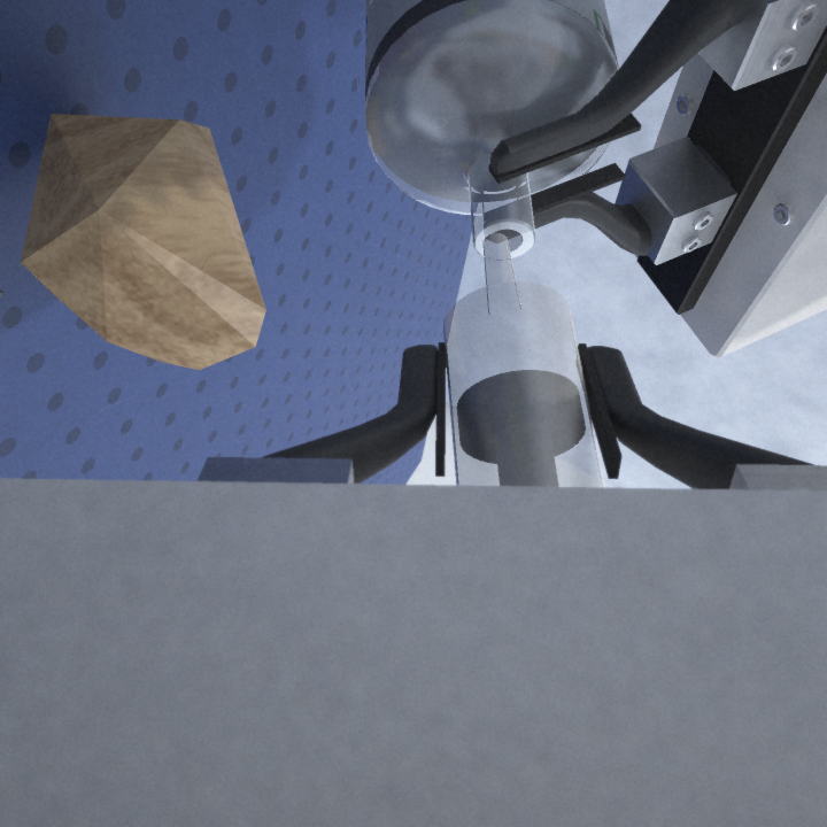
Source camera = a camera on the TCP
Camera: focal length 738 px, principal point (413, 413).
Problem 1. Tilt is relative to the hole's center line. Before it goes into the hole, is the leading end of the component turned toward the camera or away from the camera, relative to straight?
away

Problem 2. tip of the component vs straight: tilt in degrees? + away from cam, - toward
+3.8°

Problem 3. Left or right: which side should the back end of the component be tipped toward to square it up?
Left

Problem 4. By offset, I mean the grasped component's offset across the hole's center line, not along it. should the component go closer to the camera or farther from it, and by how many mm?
farther from the camera, 3.1 mm

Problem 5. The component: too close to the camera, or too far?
Too close

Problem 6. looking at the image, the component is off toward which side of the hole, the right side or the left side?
the left side
